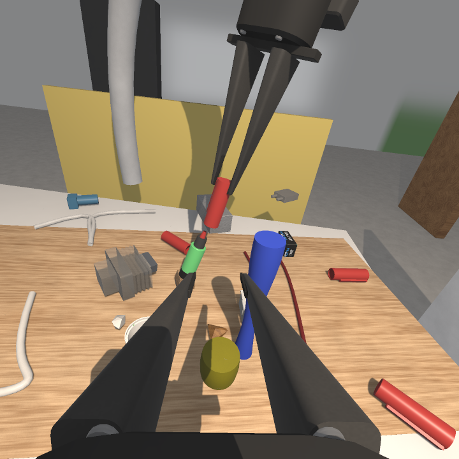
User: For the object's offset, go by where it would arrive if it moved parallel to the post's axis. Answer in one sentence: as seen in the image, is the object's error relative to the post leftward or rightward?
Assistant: Its error is rightward.
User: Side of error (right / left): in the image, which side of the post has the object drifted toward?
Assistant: Right
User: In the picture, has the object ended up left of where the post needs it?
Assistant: No
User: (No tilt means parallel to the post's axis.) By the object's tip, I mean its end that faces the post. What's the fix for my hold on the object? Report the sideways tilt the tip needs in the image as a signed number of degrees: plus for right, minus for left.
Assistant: -3.8°
